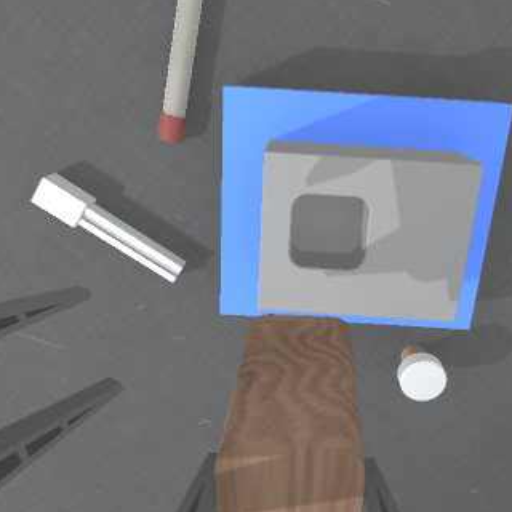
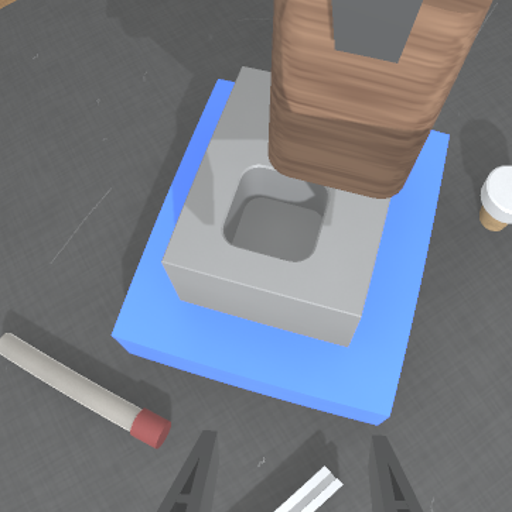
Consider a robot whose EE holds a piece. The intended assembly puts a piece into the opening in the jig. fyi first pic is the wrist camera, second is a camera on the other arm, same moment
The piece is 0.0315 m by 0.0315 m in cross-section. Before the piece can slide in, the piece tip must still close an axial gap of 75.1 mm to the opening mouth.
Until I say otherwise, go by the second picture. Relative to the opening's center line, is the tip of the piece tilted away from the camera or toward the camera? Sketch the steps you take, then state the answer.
Tip at (345, 129)
20 mm back along its center line: (358, 77)
If it were straight, that would be at (354, 73)
The difference has a component of 3.2 px toward the camera
At about 3.74 px/mm, that's 3.2 / 3.74 = 0.9 mm
Its tail end leans asin(0.9 / 20) = 3° that way, so its tip points away from the camera
Answer: Away
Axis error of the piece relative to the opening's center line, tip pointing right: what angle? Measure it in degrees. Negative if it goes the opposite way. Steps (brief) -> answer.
Tip at (345, 129)
20 mm back along its center line: (358, 77)
If it were straight, that would be at (354, 73)
The difference has a component of 4.2 px right
At about 4.95 px/mm, that's 4.2 / 4.95 = 0.8 mm
Its tail end leans asin(0.8 / 20) = 2° that way, so its tip points left
Answer: -2
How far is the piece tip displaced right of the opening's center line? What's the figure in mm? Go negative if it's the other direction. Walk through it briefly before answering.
Tip at (345, 129), opening at (276, 211)
Gap along the axis ≈ 75.1 mm
Pushed straight in, it lands at (325, 254)
Its miss has a component of 51.5 px right
Scale that way ≈ 2.88 px/mm
Offset = 51.5 / 2.88 = 17.9 mm
Answer: 17.9
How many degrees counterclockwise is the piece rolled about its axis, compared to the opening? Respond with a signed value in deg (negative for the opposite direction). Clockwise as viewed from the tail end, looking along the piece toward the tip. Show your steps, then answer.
Across its tip, its midline runs from (279, 113) to (411, 145)
Matched to the opening, that would run from (280, 111) to (411, 148)
So it's rolled about 2° counterclockwise
Answer: 2
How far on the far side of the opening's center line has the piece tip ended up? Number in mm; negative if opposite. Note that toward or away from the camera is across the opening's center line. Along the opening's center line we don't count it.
-15.3
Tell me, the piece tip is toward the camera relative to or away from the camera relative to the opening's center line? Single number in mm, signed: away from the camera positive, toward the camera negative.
-15.3
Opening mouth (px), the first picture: (329, 233)
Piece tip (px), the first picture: (299, 359)
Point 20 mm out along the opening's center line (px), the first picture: (331, 247)
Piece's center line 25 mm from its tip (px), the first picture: (296, 407)
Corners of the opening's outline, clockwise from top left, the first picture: (293, 193), (371, 198), (363, 271), (289, 267)
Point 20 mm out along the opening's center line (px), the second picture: (275, 183)
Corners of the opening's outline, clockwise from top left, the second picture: (246, 162), (332, 184), (308, 264), (217, 240)
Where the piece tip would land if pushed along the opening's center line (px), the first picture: (300, 277)
